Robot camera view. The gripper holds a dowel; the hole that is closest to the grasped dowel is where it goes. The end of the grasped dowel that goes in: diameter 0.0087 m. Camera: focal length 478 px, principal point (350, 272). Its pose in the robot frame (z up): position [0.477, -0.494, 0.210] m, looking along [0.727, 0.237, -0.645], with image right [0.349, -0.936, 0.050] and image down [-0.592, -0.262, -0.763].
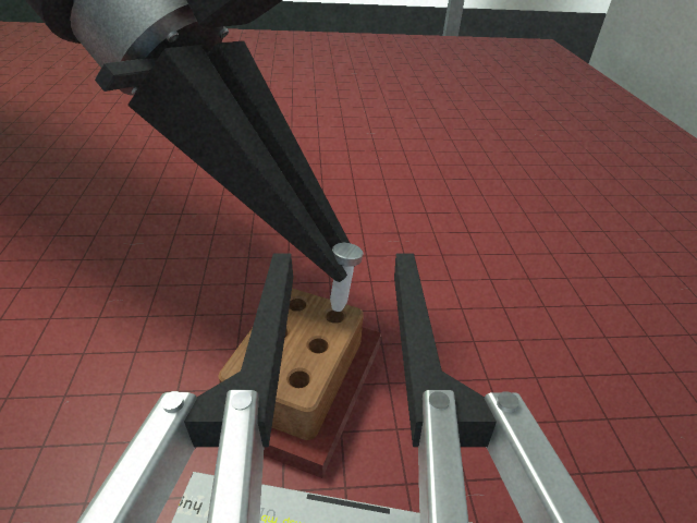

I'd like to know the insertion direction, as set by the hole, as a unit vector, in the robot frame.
[0.00, 0.00, -1.00]
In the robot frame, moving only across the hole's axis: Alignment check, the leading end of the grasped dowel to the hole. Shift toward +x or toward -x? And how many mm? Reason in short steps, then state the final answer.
Move to the right ≈ -0.9 mm, along [0.34, -0.94, 0.00]
Move away from the viewer ≈ -0.5 mm, along [0.94, 0.34, 0.00]
x: -0.9 × 0.34 + -0.5 × 0.94 = -0.8 mm
So: 0.8 mm -x
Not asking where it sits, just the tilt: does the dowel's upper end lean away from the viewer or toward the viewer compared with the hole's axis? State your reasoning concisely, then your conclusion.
If it were straight, the dowel would be seen about 45° from end-on
It's seen about 53° from end-on
Its upper end leans 53 - 45 = 8° away from the viewer, so its leading end points toward the viewer
So: Away
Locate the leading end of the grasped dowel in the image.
(337, 308)
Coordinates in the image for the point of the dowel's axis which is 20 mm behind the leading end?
(343, 275)
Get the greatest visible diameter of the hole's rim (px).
19
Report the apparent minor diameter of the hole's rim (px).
13
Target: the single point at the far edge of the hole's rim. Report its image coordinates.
(335, 308)
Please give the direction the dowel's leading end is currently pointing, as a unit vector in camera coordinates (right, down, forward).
[-0.16, 0.83, 0.53]
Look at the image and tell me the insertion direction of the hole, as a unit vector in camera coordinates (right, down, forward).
[-0.05, 0.76, 0.64]
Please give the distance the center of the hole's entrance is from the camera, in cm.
24.6 cm
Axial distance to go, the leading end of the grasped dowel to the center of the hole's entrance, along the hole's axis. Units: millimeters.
4.6 mm
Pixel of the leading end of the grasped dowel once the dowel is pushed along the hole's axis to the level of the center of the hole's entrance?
(337, 314)
